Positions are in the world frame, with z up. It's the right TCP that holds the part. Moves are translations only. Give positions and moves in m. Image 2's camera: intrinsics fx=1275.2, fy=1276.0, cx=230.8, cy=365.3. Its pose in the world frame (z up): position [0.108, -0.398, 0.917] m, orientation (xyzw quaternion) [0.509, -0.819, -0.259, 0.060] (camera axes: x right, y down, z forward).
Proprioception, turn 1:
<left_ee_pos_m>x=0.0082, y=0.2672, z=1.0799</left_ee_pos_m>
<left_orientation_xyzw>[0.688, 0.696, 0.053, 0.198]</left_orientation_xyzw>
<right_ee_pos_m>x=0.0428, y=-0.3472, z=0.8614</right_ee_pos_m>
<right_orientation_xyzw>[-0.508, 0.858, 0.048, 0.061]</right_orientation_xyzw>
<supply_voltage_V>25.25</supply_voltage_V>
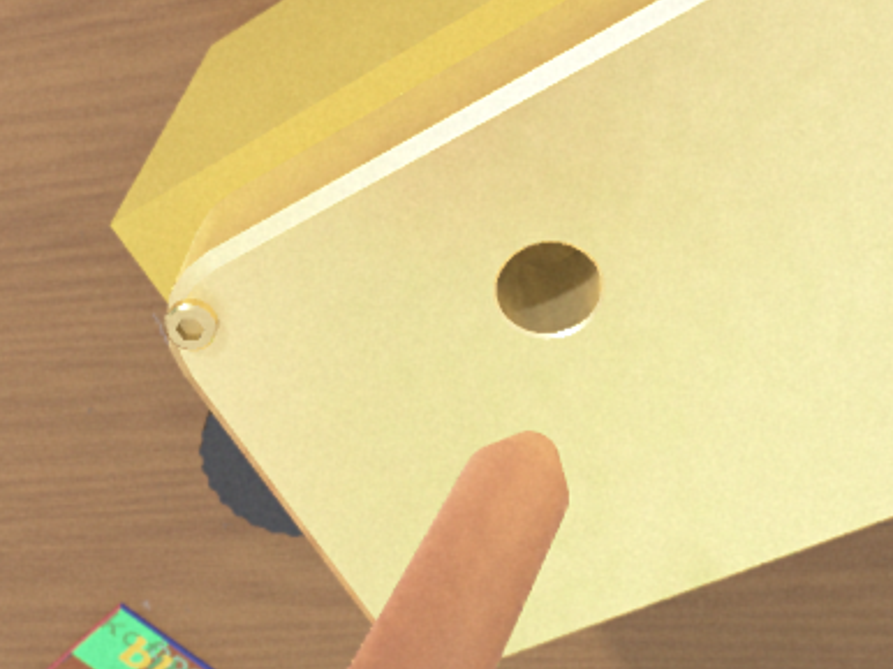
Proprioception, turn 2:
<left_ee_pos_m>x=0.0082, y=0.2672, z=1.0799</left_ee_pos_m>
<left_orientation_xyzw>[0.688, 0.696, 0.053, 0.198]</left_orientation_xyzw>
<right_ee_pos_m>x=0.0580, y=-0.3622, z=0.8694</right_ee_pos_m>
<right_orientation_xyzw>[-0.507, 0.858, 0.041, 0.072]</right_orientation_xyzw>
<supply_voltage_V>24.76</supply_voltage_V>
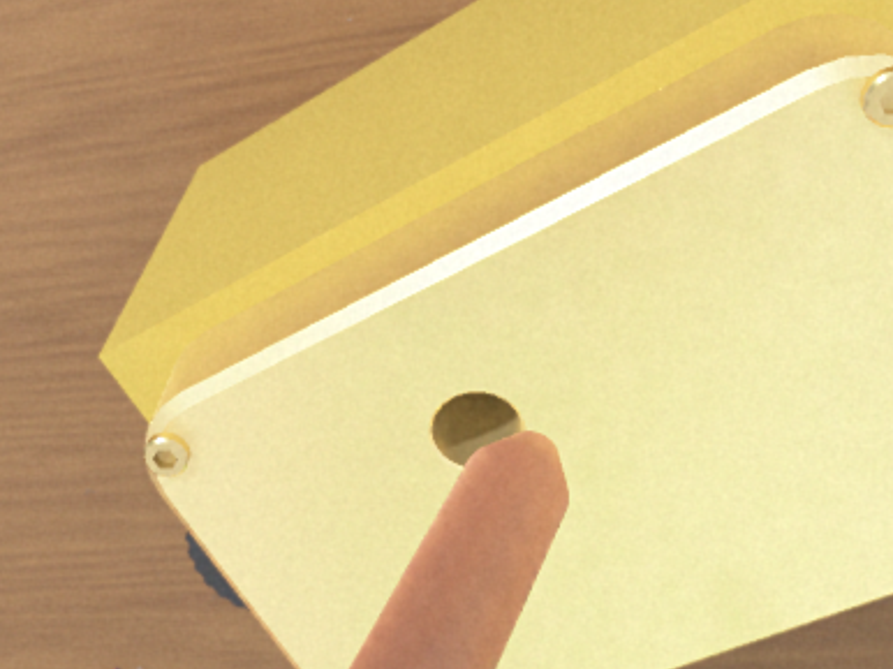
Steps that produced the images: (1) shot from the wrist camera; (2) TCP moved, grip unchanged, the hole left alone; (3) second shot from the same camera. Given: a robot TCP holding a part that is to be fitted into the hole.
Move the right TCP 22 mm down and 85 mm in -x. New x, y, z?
x=-0.0270, y=-0.3622, z=0.8474
